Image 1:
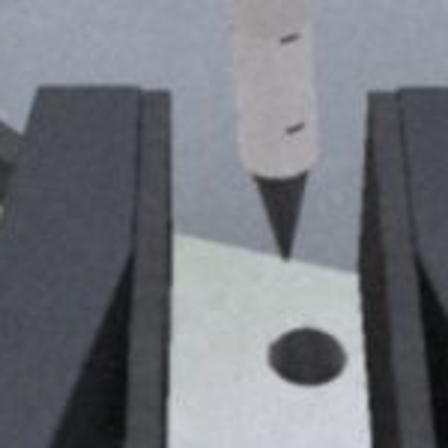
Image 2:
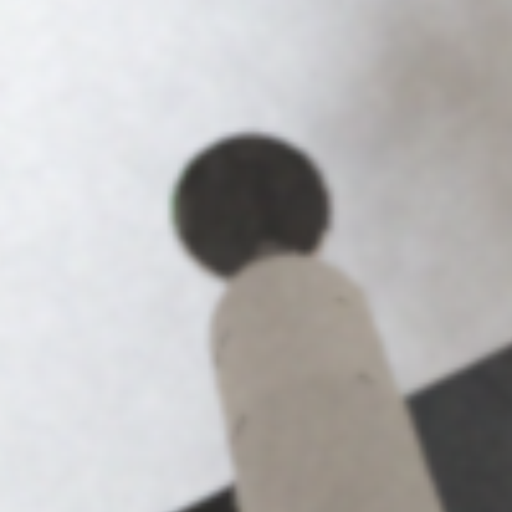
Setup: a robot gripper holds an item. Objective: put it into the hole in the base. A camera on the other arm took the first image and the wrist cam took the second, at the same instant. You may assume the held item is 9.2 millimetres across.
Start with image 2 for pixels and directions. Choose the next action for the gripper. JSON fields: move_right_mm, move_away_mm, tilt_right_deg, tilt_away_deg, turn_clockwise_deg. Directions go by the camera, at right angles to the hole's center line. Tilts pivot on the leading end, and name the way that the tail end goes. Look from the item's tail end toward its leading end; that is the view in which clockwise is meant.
{"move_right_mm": -1.2, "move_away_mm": 3.2, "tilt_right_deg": -6, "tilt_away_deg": 0, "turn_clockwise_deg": 0}
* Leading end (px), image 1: (285, 259)
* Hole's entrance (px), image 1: (307, 355)
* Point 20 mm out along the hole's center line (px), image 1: (312, 242)
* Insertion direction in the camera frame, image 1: [0.00, 0.83, 0.56]
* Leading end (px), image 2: (267, 247)
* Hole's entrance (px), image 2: (251, 211)
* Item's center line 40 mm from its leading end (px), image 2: (332, 487)
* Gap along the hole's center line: 18 mm
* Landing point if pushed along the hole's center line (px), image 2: (273, 163)
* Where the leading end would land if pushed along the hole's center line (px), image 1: (282, 362)
